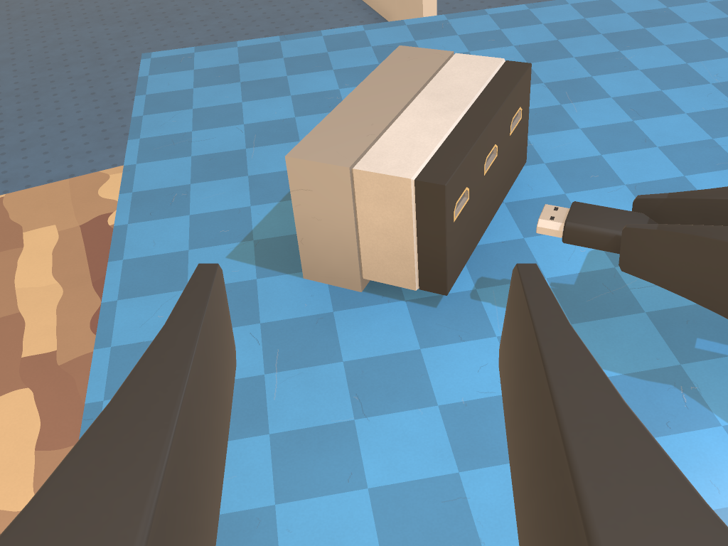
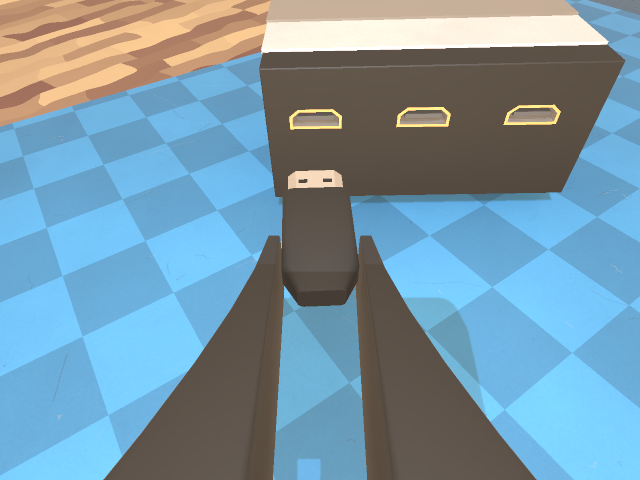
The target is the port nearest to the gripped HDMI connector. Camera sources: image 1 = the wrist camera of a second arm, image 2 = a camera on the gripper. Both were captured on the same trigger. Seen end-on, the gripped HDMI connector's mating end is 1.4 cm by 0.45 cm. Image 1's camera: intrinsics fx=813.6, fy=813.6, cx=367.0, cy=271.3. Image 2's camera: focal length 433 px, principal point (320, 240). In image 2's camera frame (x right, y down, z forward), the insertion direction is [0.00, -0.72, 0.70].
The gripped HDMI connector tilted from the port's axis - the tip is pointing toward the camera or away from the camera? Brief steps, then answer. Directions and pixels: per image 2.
If it were straight, the gripped HDMI connector would be seen about 38° from end-on
It's seen about 40° from end-on
Its tail end leans 40 - 38 = 2° away from the camera, so its tip points toward the camera
Final answer: toward
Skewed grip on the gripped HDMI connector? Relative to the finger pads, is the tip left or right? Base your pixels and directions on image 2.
left
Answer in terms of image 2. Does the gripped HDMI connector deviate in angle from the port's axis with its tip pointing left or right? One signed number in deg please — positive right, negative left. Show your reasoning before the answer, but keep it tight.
Tip at (314, 176)
30 mm back along its center line: (320, 266)
If it were straight, that would be at (313, 263)
The difference has a component of 6.9 px right
At about 4.66 px/mm, that's 6.9 / 4.66 = 1.5 mm
Its tail end leans asin(1.5 / 30) = 3° that way, so its tip points left
Final answer: -3
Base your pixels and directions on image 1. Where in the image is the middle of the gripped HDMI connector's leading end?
(541, 216)
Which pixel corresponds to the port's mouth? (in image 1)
(461, 202)
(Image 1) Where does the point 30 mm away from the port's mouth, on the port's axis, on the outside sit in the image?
(544, 217)
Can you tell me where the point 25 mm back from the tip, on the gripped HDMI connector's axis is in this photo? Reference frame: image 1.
(615, 230)
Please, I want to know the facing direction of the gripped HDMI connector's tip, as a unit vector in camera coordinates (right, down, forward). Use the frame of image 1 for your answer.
[-0.93, -0.21, 0.32]
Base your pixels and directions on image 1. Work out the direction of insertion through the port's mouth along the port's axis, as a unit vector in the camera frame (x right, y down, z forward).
[-0.90, -0.21, 0.37]
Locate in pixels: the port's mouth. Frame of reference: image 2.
(315, 119)
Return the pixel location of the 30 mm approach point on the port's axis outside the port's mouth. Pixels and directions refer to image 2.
(314, 179)
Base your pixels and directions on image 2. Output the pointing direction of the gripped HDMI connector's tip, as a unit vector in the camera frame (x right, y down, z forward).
[-0.05, -0.74, 0.67]
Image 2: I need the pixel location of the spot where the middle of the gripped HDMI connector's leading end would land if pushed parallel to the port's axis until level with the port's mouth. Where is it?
(315, 119)
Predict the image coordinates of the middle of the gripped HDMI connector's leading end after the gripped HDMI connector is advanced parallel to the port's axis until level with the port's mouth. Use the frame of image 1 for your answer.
(461, 202)
